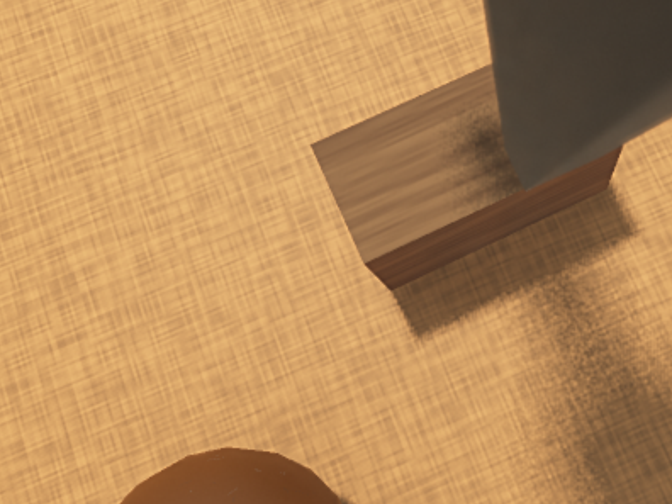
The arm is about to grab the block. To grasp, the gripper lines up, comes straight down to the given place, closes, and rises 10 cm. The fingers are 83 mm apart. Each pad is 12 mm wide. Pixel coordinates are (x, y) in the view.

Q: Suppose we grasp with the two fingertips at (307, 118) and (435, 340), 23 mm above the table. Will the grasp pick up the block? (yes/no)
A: yes
